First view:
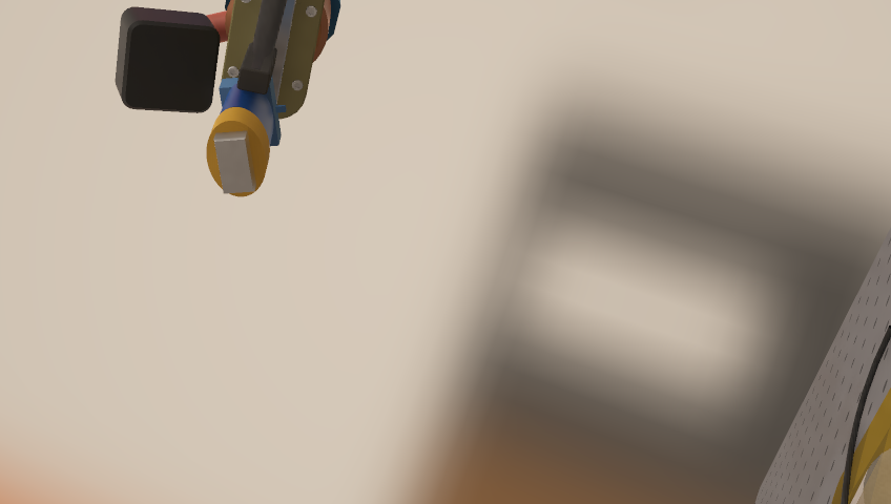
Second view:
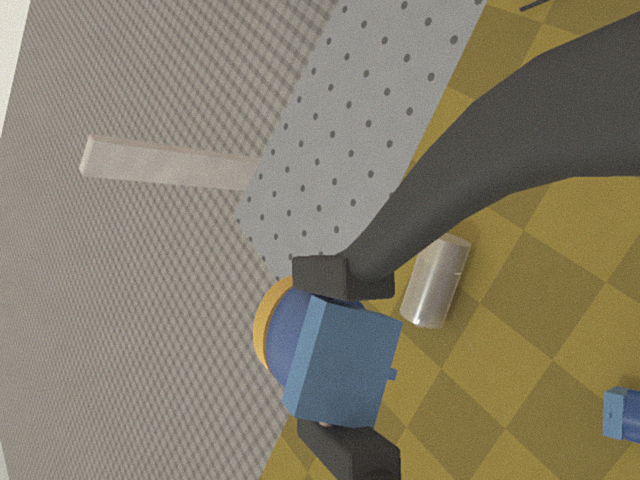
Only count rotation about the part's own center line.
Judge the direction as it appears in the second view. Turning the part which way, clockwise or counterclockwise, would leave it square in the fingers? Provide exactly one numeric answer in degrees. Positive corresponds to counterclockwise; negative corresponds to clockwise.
17

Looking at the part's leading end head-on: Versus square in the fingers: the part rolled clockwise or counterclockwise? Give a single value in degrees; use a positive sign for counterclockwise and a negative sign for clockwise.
17

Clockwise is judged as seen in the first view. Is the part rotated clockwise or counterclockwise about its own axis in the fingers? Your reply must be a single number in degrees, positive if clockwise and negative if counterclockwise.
-17
